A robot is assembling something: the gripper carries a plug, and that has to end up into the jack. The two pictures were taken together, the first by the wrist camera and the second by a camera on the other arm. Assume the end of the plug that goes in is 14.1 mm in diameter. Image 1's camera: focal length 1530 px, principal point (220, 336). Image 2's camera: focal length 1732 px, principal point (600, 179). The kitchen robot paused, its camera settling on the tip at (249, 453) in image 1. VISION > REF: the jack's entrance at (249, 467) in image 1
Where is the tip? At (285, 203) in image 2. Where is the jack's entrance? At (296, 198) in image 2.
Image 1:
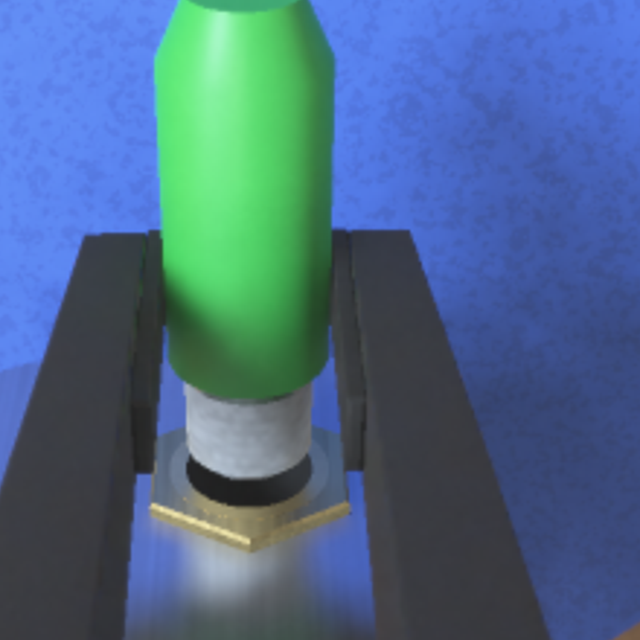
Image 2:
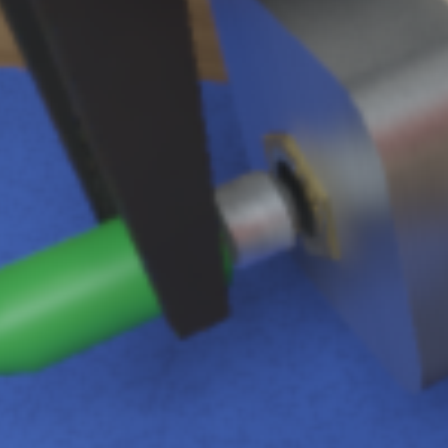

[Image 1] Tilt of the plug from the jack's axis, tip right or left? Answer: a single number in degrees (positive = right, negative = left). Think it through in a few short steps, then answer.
Tip at (249, 453)
50 mm back along its center line: (244, 41)
If it were straight, that would be at (244, 41)
The difference has a component of 0.5 px left
At about 10.39 px/mm, that's 0.5 / 10.39 = 0.0 mm
Its tail end leans asin(0.0 / 50) = 0° that way
Answer: 0
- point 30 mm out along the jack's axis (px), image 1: (246, 240)
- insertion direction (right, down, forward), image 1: [0.02, 0.84, 0.55]
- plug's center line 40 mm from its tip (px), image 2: (59, 302)
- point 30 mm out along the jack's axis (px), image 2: (130, 271)
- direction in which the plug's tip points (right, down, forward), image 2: [0.83, -0.39, 0.41]
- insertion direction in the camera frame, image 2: [0.83, -0.39, 0.40]
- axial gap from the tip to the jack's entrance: 2.0 mm
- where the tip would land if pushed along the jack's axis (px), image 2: (296, 198)
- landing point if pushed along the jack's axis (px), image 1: (249, 467)
